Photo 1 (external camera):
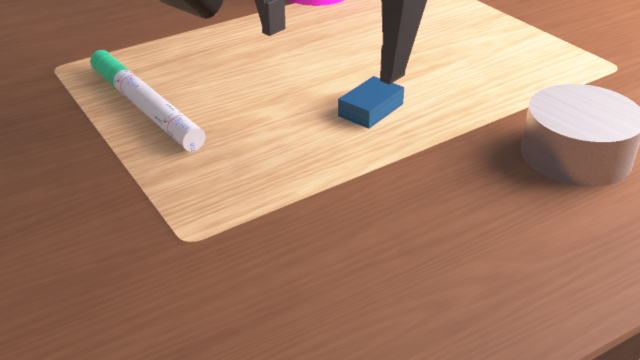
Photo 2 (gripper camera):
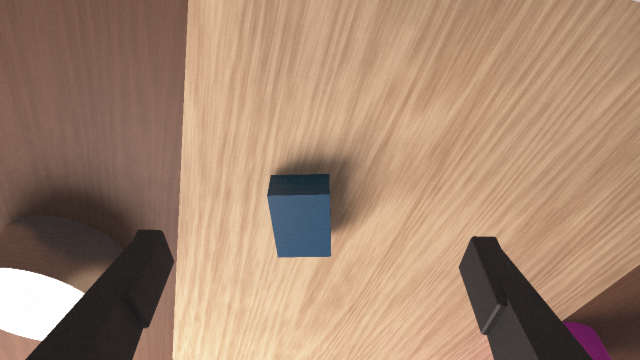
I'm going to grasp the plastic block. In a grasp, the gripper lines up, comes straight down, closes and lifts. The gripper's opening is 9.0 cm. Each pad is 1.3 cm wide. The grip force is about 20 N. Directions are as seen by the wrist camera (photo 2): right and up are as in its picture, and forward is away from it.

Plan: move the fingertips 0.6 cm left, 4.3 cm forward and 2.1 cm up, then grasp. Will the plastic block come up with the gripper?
Yes.

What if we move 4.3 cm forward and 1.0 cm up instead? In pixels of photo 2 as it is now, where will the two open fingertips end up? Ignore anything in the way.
(211, 204) and (423, 209)

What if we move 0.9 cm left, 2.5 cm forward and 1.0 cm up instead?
(174, 207) and (415, 212)

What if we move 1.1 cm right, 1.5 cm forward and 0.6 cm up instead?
(219, 222) and (479, 227)
